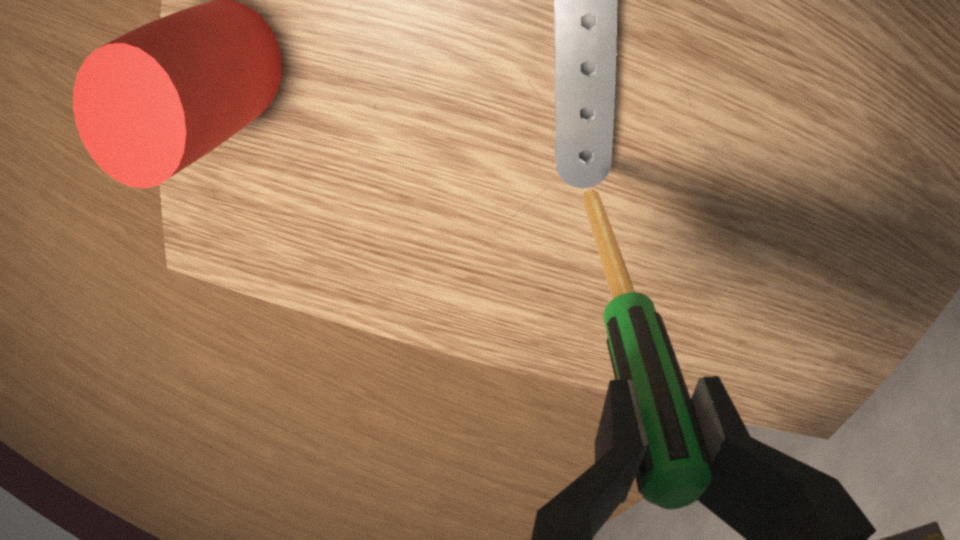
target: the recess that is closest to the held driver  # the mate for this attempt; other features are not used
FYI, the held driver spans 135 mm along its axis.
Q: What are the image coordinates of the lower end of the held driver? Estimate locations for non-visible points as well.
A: [590, 196]
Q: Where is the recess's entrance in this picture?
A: [586, 157]
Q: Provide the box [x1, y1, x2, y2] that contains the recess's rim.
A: [578, 149, 593, 164]
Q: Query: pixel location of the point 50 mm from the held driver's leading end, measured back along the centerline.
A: [614, 265]
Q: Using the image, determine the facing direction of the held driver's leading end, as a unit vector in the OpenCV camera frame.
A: [0.03, -0.57, 0.82]
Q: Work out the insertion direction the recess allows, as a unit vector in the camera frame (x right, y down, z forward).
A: [0.09, -0.57, 0.81]
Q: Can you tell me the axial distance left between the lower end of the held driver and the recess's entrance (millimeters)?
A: 33.1 mm
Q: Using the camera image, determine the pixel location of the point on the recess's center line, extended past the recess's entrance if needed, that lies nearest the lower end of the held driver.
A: [593, 189]
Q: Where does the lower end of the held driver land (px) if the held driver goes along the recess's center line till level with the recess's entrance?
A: [583, 163]
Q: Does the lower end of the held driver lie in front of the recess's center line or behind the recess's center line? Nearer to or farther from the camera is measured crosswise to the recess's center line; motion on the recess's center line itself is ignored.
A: Behind
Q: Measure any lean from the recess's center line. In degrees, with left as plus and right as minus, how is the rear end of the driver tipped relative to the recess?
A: -4°
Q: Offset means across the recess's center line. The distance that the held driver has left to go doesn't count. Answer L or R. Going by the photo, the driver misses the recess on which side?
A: L
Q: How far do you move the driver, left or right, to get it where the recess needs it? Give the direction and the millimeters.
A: 1.8 mm right
